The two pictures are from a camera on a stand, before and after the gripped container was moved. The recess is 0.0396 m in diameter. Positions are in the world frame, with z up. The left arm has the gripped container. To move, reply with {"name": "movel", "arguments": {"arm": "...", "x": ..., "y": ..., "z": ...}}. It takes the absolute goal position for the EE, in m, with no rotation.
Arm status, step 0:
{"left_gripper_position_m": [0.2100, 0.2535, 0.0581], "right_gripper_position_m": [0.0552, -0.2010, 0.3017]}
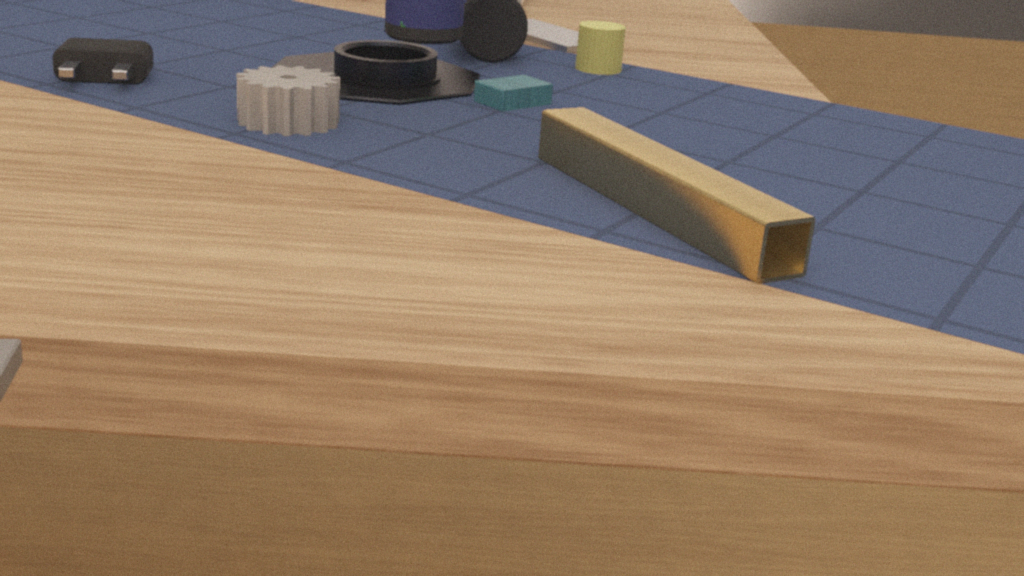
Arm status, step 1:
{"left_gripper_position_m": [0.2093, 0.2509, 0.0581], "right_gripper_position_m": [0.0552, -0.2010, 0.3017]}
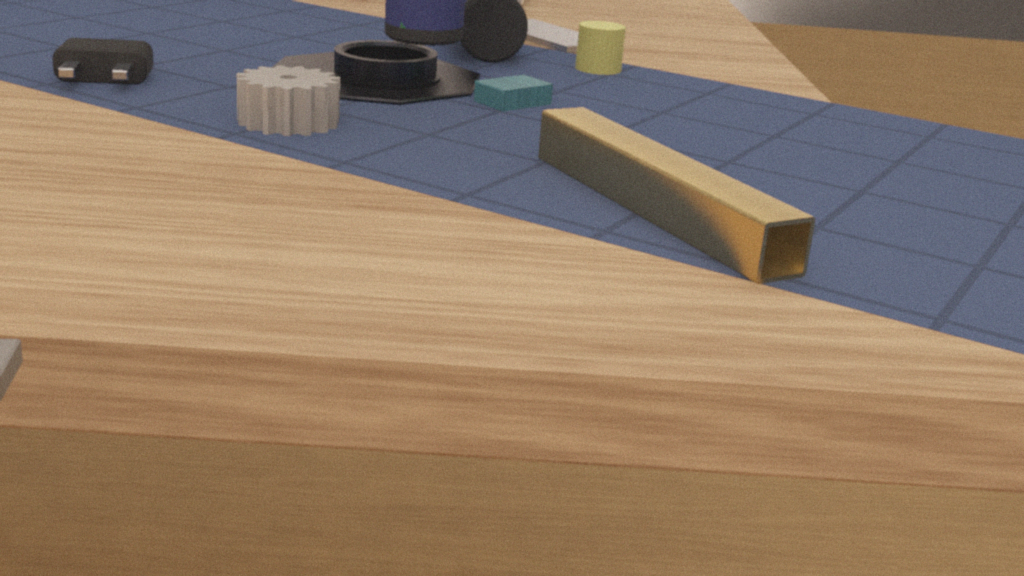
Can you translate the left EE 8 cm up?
{"name": "movel", "arguments": {"arm": "left", "x": 0.2093, "y": 0.2509, "z": 0.1381}}
